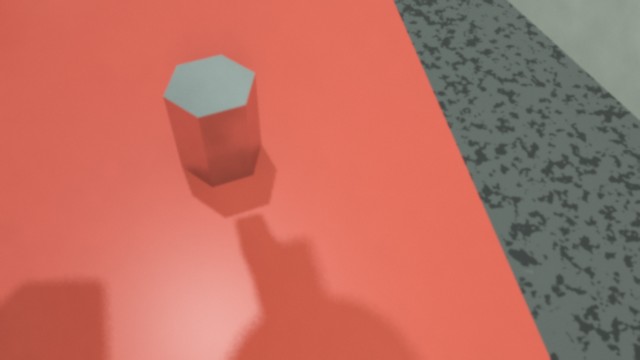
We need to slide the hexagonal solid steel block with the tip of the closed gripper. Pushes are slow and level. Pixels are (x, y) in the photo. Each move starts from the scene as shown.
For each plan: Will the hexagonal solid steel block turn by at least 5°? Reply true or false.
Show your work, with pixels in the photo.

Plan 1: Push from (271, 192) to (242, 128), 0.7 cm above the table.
Center of mass: (216, 122)
Looking along the push, its line passes 1.1 cm right of the center of mass.
Pushing on the right turns it counterclockwise.
Answer: true

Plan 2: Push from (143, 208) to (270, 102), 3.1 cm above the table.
Center of mass: (216, 122)
Looking along the push, its line passes 1.7 cm right of the center of mass.
Pushing on the right turns it counterclockwise.
Answer: true

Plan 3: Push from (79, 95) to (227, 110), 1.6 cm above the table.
Center of mass: (216, 122)
Looking along the push, its line passes 1.2 cm left of the center of mass.
Pushing on the left turns it clockwise.
Answer: true

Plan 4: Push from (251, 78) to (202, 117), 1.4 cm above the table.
Center of mass: (216, 122)
Looking along the push, its line passes 1.2 cm right of the center of mass.
Pushing on the right turns it counterclockwise.
Answer: true

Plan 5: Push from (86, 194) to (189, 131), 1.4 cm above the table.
Center of mass: (216, 122)
Looking along the push, its line passes 0.9 cm left of the center of mass.
Pushing on the left turns it clockwise.
Answer: true
